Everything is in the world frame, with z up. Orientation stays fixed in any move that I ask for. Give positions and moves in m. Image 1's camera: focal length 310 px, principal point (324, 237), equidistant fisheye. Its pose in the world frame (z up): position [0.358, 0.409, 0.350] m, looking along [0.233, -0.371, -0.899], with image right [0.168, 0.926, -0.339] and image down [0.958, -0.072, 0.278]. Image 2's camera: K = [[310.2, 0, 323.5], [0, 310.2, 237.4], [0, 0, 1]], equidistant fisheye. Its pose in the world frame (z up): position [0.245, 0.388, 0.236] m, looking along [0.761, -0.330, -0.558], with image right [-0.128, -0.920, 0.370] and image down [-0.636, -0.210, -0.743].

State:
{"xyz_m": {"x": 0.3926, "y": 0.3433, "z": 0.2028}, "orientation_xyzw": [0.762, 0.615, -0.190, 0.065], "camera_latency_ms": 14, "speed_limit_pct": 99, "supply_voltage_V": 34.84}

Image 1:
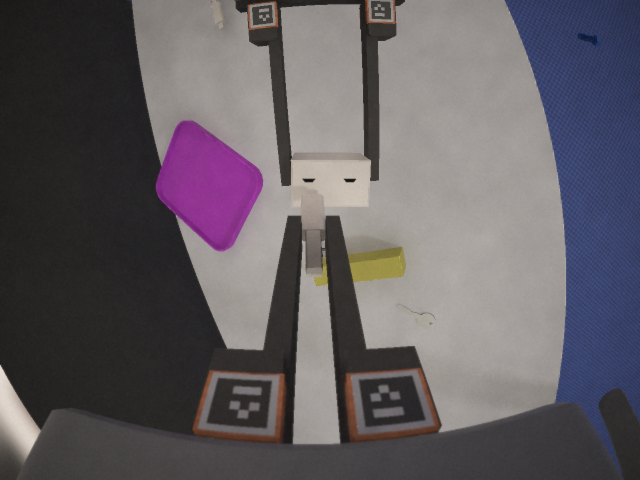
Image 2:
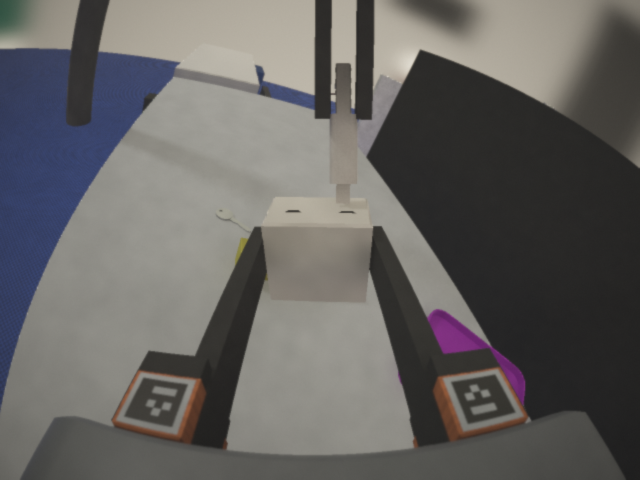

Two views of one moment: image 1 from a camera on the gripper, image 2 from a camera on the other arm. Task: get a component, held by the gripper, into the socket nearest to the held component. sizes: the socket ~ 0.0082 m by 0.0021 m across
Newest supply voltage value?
34.84 V

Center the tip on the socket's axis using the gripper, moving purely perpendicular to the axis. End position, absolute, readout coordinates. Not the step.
{"x": 0.3857, "y": 0.3429, "z": 0.2040}
